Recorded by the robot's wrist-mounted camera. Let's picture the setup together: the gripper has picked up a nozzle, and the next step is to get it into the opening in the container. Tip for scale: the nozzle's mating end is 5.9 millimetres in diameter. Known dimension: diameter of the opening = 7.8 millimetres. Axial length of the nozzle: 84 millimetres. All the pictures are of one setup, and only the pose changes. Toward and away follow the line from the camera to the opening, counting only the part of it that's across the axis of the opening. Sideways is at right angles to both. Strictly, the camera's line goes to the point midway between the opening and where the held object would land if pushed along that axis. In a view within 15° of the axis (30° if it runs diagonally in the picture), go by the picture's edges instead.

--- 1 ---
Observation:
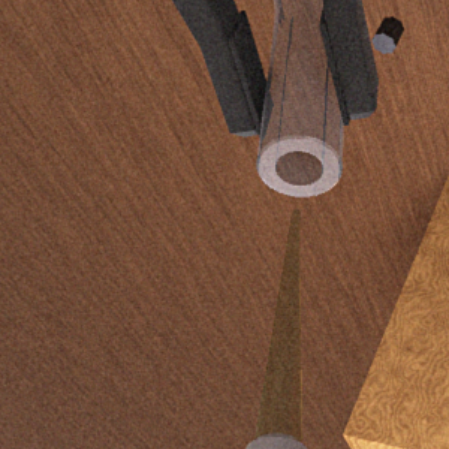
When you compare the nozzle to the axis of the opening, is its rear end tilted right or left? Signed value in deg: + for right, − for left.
0
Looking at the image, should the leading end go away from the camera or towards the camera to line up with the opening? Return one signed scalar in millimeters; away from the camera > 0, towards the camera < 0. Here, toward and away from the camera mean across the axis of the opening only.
0
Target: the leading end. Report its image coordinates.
[296, 211]
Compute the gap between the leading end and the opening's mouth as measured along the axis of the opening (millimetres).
9 mm

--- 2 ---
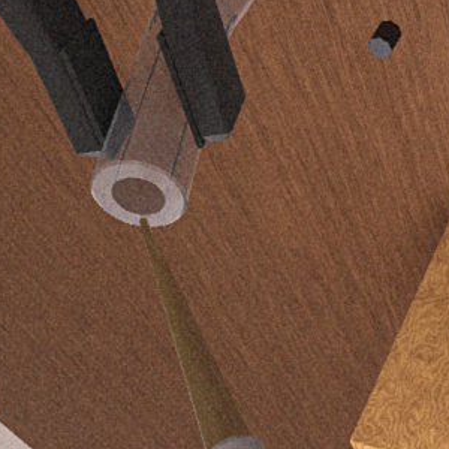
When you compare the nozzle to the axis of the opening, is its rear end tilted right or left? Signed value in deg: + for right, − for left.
27
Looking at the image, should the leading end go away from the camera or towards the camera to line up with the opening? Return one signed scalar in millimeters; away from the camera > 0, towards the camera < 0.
-4
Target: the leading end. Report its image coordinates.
[142, 220]
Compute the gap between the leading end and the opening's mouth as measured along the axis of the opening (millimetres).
0 mm

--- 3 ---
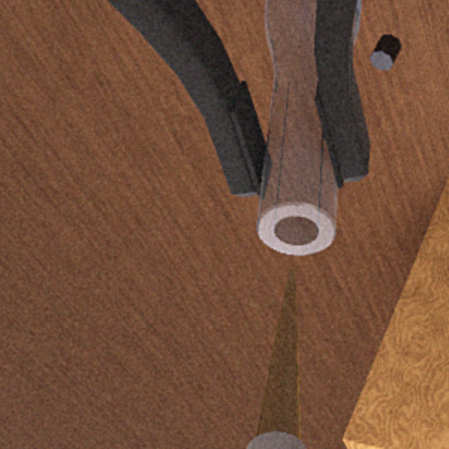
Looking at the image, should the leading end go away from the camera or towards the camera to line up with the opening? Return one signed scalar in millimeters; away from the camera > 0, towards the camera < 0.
1
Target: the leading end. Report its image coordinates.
[292, 271]
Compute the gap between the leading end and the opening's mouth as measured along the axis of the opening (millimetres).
9 mm

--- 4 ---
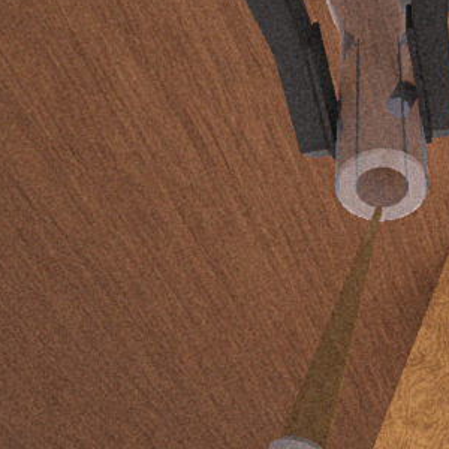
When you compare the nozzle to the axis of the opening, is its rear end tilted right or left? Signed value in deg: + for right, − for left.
-15
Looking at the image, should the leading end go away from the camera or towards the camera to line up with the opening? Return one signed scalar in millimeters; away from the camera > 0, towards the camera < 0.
-4
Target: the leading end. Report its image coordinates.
[379, 209]
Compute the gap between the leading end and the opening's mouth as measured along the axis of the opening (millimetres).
0 mm

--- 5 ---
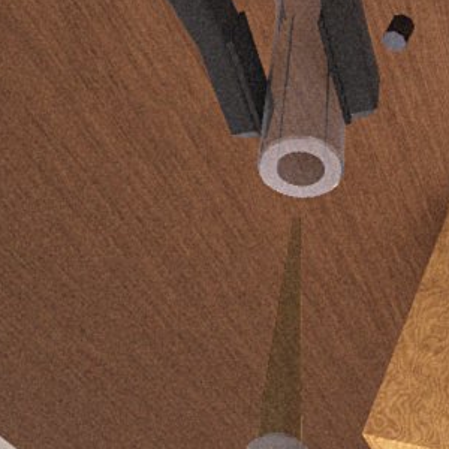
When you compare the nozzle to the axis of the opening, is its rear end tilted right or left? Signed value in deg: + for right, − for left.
0
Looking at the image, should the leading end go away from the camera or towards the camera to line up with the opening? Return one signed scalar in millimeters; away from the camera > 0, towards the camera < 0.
-2
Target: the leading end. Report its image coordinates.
[296, 218]
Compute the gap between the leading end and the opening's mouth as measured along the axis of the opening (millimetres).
9 mm

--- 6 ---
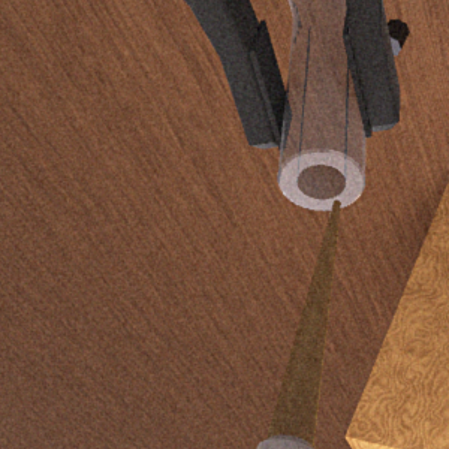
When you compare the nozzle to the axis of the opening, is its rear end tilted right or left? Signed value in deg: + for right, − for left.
-7
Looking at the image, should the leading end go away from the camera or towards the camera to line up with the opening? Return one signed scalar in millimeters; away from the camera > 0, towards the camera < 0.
2
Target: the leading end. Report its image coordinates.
[337, 202]
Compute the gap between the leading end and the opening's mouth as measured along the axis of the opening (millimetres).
6 mm

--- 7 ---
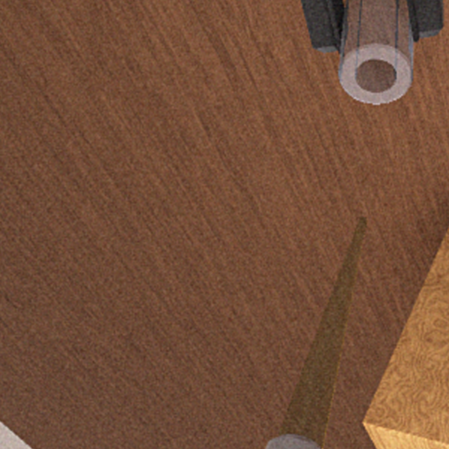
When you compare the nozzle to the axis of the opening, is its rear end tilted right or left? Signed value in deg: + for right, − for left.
-9
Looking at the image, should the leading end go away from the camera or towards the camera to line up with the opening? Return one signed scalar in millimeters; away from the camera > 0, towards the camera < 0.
3
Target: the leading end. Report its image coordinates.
[363, 219]
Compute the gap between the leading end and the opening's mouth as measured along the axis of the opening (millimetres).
38 mm

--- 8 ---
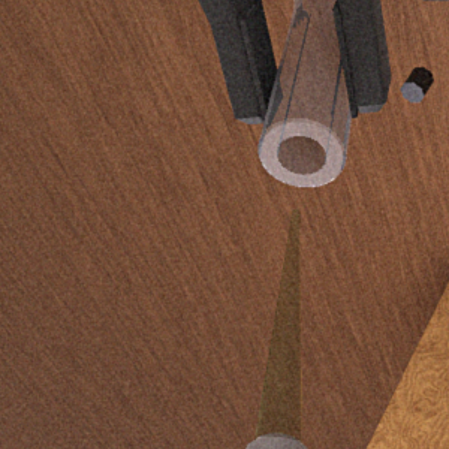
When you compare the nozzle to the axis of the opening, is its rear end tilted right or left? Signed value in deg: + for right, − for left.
5
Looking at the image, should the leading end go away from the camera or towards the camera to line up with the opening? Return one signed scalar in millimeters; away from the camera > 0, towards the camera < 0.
-5
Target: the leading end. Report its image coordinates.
[296, 211]
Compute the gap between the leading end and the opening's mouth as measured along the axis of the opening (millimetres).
8 mm
